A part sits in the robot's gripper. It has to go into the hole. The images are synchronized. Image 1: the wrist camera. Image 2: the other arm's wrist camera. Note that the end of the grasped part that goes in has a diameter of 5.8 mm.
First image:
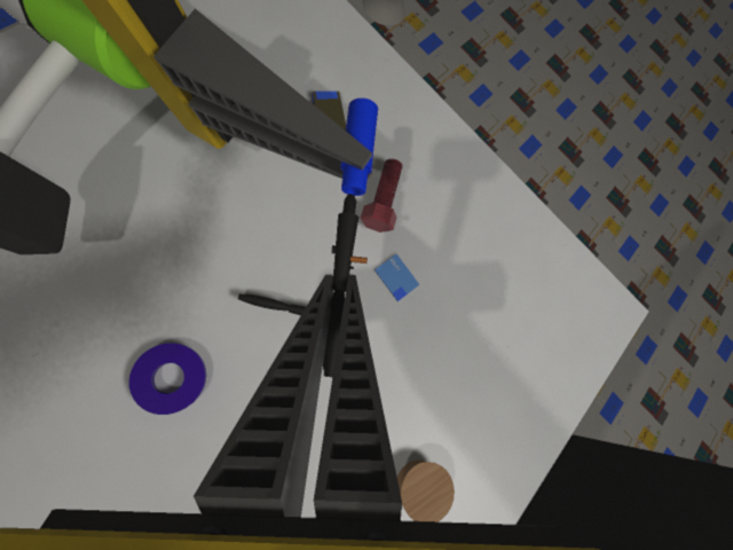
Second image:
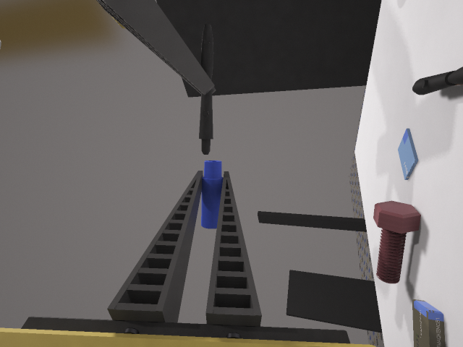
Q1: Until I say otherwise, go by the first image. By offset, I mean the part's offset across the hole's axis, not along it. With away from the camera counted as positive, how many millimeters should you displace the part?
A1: 5 mm
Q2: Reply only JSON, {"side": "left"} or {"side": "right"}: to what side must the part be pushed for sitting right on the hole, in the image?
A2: {"side": "right"}
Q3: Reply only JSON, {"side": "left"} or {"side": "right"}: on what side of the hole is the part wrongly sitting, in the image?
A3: {"side": "left"}
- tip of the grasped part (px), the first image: (351, 195)
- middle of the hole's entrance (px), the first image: (353, 191)
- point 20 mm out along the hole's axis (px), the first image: (348, 231)
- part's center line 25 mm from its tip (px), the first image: (344, 247)
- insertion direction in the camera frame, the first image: [0.11, -0.97, 0.21]
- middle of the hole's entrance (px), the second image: (213, 160)
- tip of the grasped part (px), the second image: (205, 154)
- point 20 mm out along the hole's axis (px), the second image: (213, 130)
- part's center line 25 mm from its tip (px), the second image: (206, 116)
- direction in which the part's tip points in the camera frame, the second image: [-0.03, 0.99, 0.13]
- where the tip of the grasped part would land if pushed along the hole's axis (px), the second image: (205, 160)
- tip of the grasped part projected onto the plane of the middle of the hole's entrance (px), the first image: (352, 186)
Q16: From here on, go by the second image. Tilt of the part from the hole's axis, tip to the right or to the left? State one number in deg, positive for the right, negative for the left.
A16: 0
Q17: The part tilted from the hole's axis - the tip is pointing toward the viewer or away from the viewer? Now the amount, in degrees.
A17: 0 degrees
